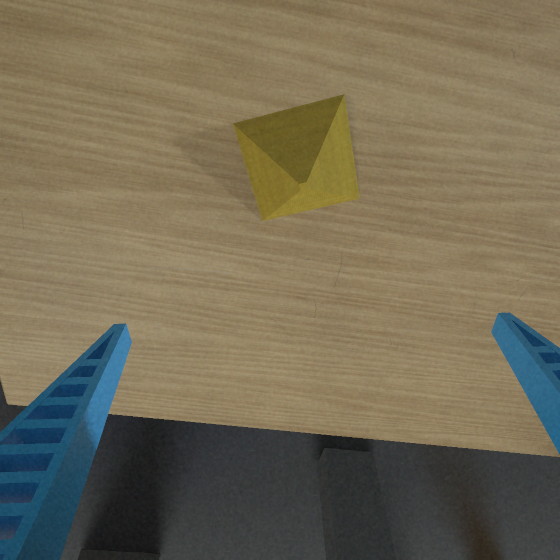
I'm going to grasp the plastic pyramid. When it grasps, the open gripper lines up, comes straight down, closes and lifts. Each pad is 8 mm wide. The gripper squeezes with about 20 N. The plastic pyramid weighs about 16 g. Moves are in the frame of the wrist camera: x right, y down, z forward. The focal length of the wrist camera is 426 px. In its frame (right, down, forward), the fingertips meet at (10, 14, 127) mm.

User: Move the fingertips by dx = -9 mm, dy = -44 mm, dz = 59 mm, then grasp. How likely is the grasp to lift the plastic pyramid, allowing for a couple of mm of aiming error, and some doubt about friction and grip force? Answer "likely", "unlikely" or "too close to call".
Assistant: unlikely

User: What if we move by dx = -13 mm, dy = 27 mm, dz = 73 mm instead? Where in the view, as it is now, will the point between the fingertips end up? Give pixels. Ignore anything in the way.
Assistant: (271, 368)

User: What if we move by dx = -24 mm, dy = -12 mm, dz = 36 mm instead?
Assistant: (241, 285)

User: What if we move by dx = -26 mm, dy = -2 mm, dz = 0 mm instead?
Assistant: (223, 319)

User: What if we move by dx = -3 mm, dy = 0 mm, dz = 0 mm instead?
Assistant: (302, 327)

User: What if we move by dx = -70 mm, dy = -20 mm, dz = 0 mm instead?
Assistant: (76, 260)

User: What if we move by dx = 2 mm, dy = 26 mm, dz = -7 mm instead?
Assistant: (322, 421)

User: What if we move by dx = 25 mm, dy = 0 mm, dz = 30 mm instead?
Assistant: (374, 318)

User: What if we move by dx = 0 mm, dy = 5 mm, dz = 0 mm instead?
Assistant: (312, 343)
